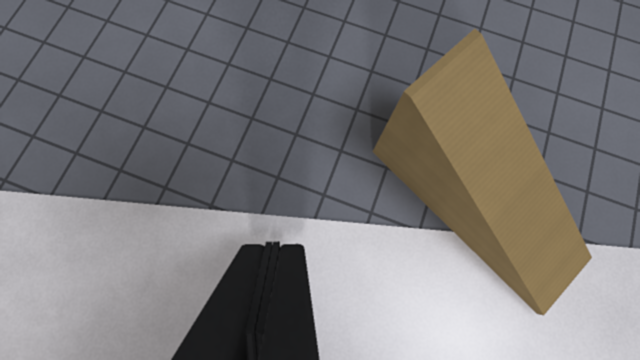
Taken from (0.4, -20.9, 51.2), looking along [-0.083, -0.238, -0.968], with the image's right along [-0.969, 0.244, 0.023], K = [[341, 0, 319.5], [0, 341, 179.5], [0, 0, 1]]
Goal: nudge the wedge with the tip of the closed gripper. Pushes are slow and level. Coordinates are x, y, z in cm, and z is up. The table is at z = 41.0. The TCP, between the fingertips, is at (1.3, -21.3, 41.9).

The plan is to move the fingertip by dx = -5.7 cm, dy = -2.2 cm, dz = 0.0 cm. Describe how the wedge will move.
It slides, and turns clockwise by about 35° (seen from above).
